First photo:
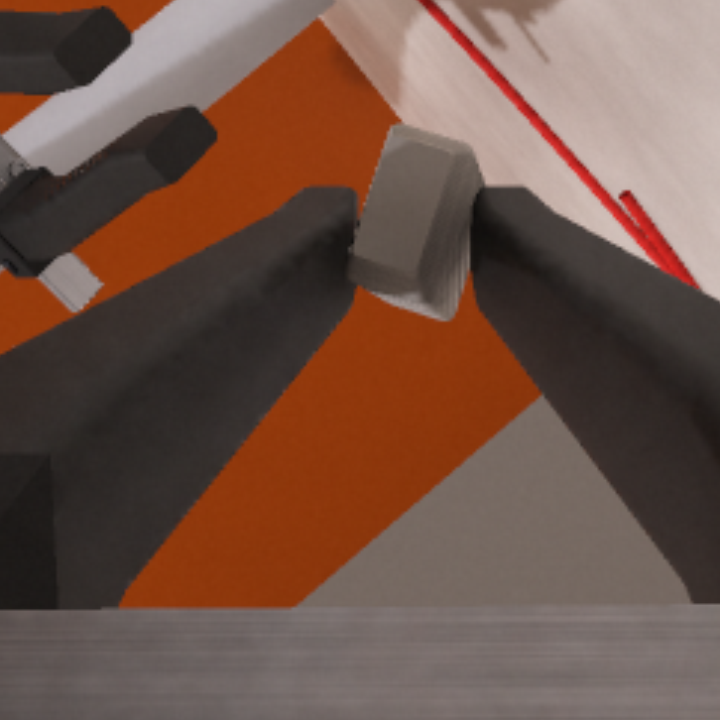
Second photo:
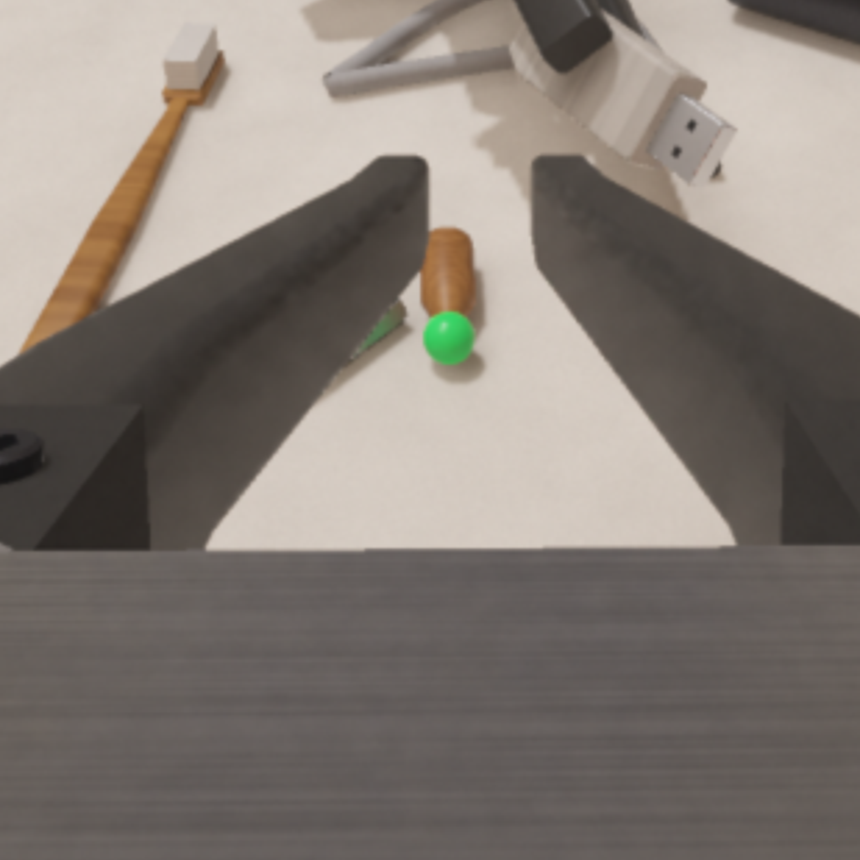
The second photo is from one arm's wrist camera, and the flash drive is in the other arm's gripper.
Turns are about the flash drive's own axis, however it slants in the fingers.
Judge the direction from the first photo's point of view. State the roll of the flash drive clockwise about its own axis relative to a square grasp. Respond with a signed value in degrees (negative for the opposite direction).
+18
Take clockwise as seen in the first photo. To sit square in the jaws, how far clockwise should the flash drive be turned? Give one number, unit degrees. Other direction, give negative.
-18
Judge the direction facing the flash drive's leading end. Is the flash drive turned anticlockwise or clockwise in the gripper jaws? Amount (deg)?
anticlockwise, 18°
